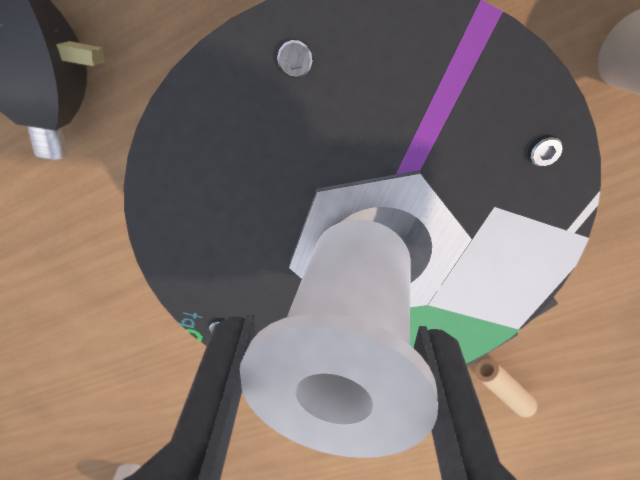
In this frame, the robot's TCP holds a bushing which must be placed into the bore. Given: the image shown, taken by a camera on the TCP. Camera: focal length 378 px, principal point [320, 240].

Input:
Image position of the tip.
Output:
[360, 262]
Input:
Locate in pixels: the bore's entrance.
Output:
[377, 254]
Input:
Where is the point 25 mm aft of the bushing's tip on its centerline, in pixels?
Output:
[338, 375]
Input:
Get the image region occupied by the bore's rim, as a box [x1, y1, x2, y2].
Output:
[324, 207, 432, 294]
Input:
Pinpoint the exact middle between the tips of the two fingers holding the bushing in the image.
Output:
[335, 330]
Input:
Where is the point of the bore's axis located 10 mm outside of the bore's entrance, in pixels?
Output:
[385, 289]
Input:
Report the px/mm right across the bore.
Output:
5.4
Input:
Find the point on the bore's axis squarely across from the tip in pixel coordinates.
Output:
[379, 261]
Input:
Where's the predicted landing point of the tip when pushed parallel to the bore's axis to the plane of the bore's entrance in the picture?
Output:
[359, 254]
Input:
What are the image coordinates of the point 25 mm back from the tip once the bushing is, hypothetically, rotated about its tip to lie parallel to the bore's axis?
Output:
[377, 382]
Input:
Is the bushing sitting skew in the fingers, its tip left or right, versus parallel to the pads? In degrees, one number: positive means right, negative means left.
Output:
9
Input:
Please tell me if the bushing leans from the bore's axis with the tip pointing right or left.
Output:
right
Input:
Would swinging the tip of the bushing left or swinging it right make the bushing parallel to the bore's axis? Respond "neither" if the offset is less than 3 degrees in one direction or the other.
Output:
left
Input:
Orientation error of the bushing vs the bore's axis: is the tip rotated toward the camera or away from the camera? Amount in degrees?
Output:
away, 4 degrees
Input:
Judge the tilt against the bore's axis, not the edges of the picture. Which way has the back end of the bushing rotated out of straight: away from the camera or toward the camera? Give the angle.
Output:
Toward the camera, 4°
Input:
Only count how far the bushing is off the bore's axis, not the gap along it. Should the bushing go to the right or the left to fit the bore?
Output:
It should go to the right.
